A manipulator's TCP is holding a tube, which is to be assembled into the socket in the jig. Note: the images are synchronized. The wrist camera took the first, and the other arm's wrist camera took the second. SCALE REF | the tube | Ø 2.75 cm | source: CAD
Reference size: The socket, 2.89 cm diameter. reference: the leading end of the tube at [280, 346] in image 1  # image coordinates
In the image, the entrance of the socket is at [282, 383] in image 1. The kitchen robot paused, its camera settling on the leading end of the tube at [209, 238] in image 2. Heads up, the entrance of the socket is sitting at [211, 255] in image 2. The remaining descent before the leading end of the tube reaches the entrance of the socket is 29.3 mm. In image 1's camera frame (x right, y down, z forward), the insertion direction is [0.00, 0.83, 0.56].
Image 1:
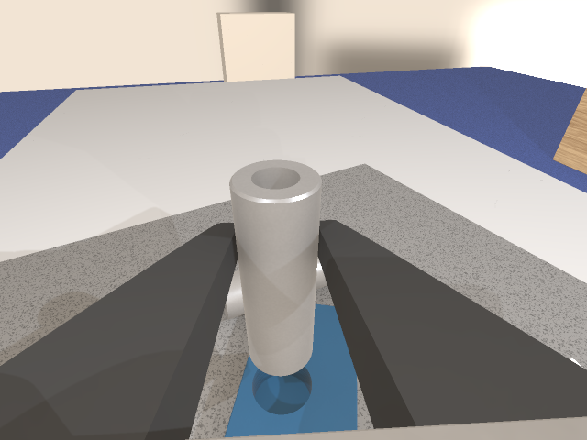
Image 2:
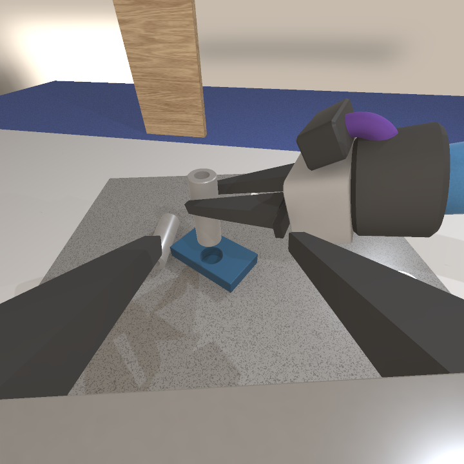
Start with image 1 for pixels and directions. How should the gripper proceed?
It's lined up and straight, so slide it straight in.
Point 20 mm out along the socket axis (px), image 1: [281, 358]
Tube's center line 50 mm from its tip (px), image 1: [278, 257]
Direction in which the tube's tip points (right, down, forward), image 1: [0.00, 0.83, 0.56]
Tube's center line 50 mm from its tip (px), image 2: [205, 202]
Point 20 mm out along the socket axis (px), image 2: [210, 243]
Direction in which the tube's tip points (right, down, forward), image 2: [0.01, 0.74, 0.68]
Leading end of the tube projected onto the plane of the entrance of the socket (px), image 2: [211, 255]
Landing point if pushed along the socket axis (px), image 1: [281, 383]
